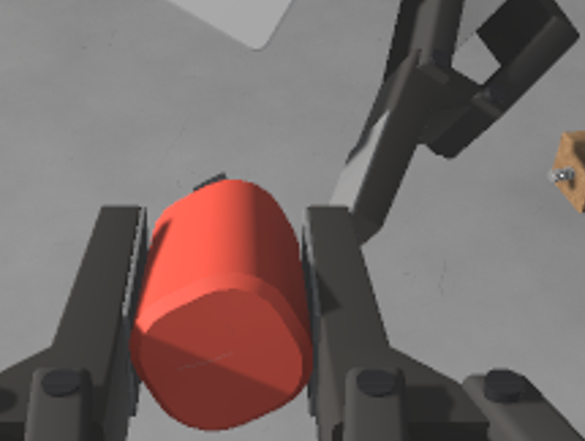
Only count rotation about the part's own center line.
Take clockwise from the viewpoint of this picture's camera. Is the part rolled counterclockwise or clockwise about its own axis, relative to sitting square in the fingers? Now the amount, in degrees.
counterclockwise, 29°

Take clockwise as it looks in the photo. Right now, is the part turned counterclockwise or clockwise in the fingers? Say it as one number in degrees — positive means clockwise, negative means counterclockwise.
-29
